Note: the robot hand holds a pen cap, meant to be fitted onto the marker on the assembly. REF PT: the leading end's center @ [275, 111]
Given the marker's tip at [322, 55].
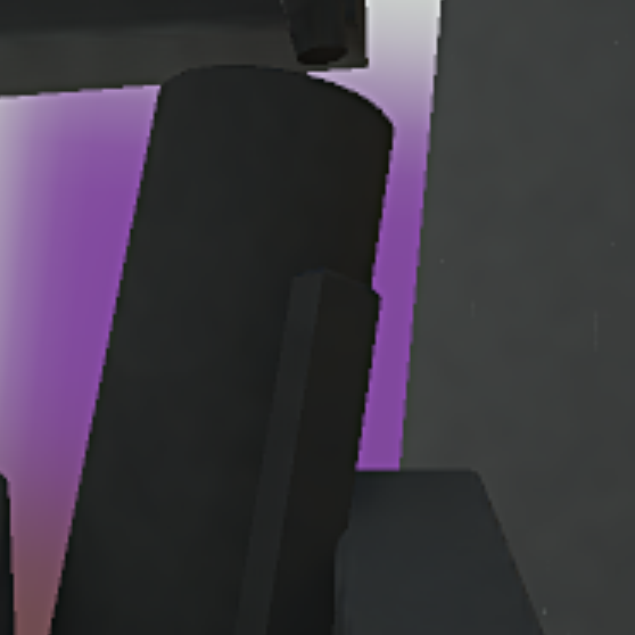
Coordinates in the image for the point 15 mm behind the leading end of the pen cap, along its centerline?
[234, 349]
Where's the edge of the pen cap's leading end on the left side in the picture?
[159, 96]
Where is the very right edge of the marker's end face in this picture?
[347, 51]
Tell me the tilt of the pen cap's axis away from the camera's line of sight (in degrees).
69.2
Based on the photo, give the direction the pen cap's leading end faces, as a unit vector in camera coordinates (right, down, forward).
[0.19, -0.91, 0.37]
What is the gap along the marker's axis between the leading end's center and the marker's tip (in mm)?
2
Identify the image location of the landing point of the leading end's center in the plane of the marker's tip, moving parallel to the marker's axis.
[269, 74]
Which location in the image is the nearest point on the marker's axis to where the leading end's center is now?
[328, 93]
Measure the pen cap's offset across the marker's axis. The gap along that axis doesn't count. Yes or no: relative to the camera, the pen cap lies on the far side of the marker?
Yes
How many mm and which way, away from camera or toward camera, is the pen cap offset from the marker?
2 mm away from the camera.
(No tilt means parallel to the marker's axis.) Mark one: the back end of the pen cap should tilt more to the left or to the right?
right
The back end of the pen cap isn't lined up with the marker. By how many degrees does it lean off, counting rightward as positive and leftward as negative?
-17.7°
